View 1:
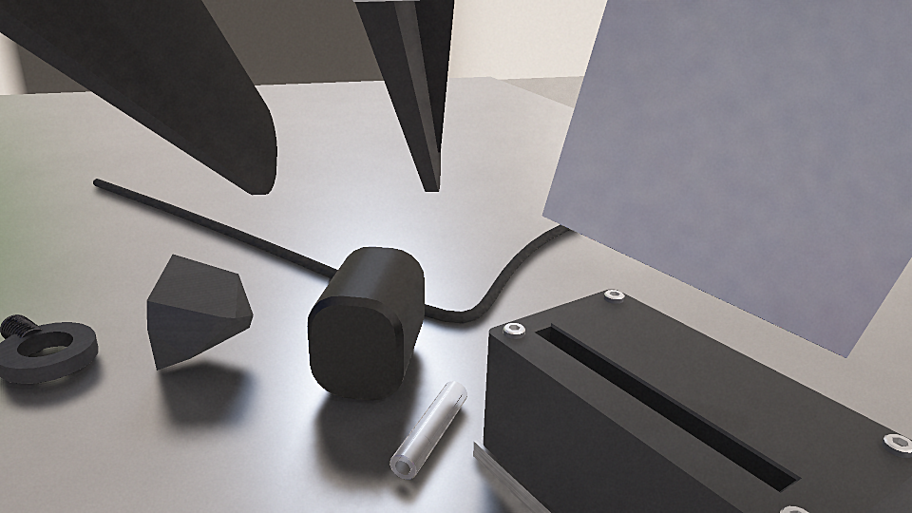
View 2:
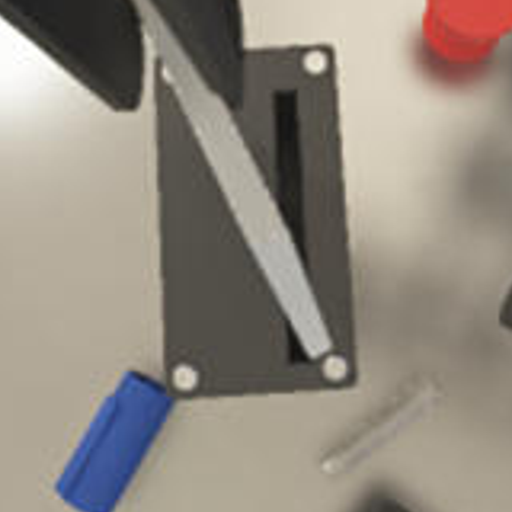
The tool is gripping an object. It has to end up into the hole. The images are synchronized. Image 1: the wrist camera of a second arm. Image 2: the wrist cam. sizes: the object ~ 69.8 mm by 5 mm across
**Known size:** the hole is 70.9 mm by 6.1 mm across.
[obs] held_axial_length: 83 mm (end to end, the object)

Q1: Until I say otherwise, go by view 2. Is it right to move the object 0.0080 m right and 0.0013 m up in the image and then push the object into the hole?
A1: Not yet. Swing the object's back end 5° right and 12° down in the image, pivoting on its bottom. Roll it 23° clockwise, as seen from its back end. Then make that move, and push it straight in.

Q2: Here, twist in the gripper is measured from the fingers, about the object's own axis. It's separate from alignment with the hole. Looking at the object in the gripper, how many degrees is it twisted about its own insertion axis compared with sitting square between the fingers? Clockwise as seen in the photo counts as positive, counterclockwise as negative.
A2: -26°

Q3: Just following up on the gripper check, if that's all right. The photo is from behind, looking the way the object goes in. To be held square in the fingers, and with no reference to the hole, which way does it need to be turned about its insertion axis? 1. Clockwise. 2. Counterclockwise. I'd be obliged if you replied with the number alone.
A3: 1
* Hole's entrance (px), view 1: (644, 392)
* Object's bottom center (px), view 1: (683, 277)
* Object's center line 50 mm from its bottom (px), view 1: (783, 53)
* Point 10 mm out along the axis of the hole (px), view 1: (651, 354)
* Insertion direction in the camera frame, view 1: [-0.03, 0.92, 0.40]
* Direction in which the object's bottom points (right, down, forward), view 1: [-0.20, 0.84, 0.51]
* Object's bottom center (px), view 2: (254, 215)
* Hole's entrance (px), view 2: (292, 223)
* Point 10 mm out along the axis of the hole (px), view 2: (291, 219)
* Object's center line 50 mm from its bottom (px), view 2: (210, 123)
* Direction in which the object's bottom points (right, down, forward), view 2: [0.08, 0.34, 0.94]
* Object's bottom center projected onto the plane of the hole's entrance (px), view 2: (261, 228)
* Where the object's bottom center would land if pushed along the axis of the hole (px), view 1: (665, 380)
